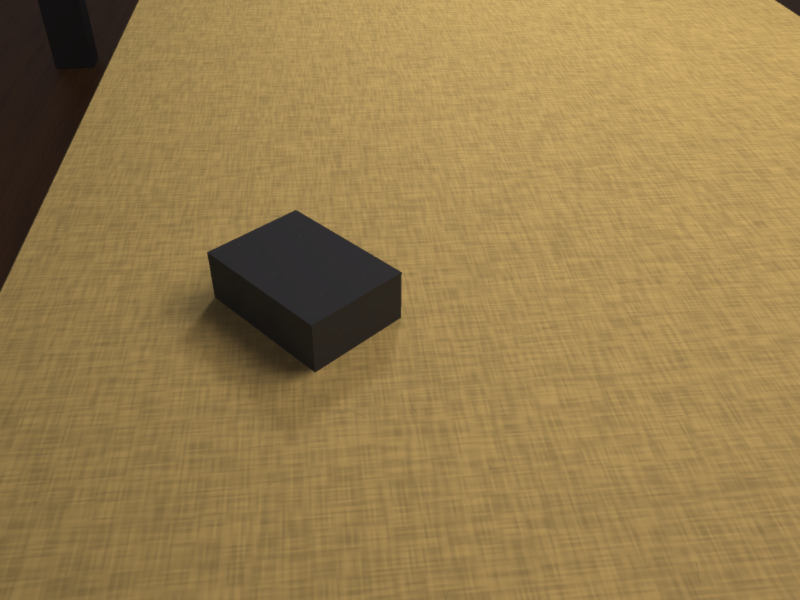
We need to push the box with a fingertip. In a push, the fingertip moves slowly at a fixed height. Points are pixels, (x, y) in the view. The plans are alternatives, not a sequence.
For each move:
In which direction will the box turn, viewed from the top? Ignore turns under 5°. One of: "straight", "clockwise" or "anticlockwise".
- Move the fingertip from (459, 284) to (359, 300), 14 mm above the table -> clockwise
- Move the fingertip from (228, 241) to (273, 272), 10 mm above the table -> straight
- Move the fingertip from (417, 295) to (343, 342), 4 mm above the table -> clockwise
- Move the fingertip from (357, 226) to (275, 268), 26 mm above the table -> anticlockwise
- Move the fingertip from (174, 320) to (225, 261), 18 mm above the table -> clockwise
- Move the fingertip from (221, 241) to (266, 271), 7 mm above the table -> straight
